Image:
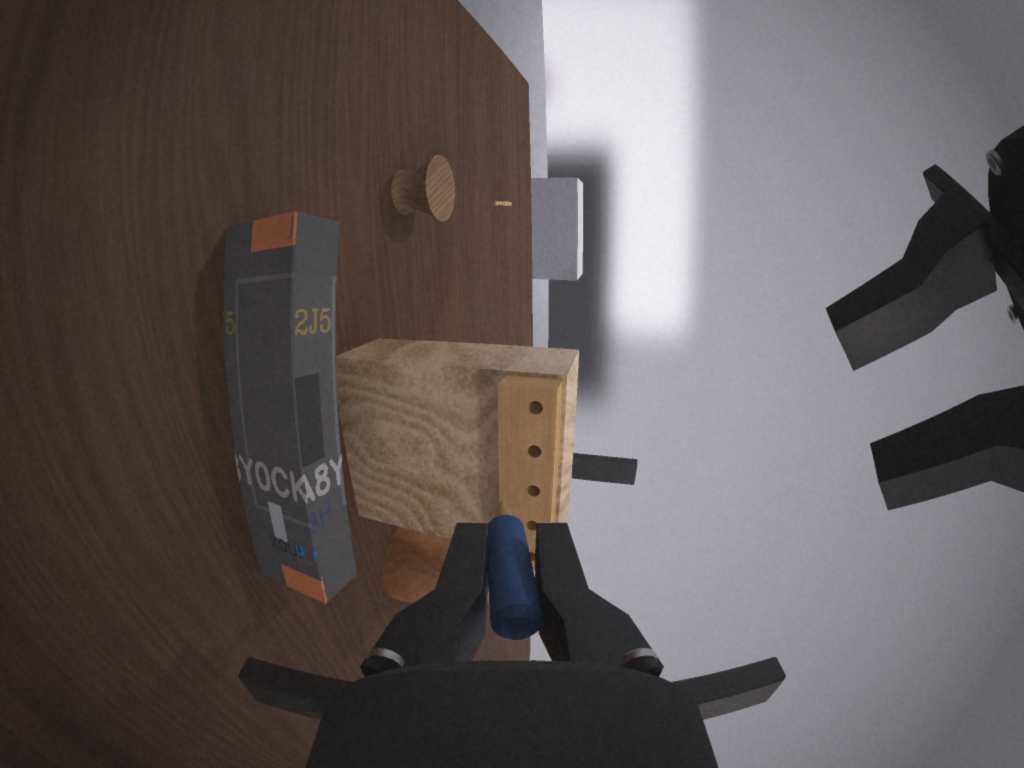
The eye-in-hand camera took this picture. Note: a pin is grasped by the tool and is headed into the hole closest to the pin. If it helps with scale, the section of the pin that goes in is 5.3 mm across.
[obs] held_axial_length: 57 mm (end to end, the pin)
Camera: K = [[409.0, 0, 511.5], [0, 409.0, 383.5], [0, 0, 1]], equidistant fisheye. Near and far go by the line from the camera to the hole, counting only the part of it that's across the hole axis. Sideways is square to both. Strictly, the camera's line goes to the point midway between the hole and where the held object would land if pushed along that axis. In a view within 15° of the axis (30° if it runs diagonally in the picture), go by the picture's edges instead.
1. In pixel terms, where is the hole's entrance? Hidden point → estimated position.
[534, 451]
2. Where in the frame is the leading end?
[501, 501]
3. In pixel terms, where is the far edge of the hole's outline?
[531, 457]
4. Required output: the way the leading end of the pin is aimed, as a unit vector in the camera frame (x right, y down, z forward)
[-0.08, -0.21, 0.98]
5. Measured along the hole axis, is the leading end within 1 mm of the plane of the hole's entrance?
No
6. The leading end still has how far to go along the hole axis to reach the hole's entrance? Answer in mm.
39.3 mm
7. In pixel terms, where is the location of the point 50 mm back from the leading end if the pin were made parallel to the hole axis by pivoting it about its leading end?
[440, 615]
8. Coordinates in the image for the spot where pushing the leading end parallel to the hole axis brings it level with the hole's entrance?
[529, 447]
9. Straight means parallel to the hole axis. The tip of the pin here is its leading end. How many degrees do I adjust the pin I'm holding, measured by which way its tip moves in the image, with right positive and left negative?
16°
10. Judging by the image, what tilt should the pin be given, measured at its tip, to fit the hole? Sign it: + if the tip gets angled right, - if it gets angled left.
16°
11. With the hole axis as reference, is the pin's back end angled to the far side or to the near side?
Near side
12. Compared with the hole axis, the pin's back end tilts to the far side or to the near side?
Near side
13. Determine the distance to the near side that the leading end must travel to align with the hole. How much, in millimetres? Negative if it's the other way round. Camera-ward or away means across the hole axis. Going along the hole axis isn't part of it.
-0.4
